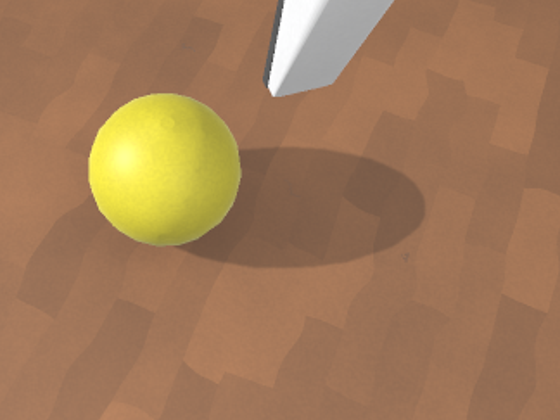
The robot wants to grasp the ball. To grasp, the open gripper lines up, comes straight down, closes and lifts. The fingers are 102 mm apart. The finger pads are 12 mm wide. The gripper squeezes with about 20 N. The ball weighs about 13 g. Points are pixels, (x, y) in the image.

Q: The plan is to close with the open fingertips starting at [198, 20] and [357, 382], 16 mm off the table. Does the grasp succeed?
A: No.
